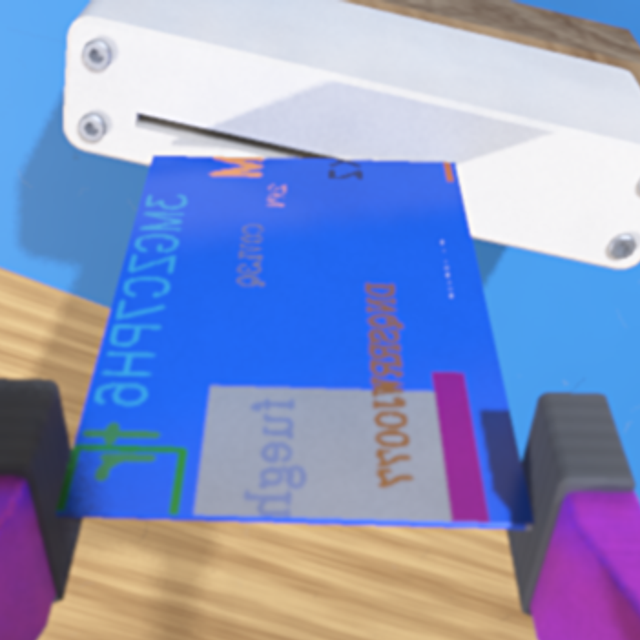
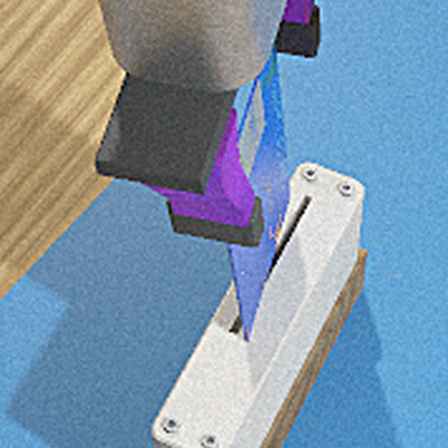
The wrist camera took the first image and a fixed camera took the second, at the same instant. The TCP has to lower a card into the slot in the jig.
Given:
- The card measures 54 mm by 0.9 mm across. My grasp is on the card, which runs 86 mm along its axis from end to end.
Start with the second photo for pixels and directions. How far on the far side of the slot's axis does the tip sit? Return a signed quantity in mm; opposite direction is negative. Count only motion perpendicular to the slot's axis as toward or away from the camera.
-2.6
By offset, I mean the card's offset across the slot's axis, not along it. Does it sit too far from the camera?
No.
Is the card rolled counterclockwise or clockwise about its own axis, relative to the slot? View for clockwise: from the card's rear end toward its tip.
Counterclockwise
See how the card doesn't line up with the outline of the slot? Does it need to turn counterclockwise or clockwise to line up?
clockwise
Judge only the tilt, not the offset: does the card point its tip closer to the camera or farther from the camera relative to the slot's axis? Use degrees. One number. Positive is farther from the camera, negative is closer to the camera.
1.7
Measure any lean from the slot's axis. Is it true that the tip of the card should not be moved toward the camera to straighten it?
No
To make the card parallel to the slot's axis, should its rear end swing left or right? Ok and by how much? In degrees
Right, 4.0°
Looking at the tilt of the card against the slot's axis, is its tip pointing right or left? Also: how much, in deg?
Right, 4.0°
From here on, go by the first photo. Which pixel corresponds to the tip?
(304, 160)
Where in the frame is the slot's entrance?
(289, 154)
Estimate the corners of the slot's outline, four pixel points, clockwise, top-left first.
(136, 111), (441, 181), (436, 195), (134, 127)
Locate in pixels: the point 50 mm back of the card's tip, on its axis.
(299, 329)
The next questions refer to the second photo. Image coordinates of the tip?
(268, 267)
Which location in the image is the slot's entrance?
(271, 262)
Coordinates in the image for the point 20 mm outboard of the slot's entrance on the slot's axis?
(272, 229)
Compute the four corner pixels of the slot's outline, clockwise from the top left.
(304, 194), (312, 197), (237, 334), (229, 331)
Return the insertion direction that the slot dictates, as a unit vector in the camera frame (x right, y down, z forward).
[-0.02, 0.46, 0.89]
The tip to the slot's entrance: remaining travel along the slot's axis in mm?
1.4 mm
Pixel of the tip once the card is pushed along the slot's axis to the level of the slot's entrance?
(268, 269)
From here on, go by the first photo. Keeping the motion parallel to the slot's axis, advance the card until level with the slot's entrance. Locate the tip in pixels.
(304, 156)
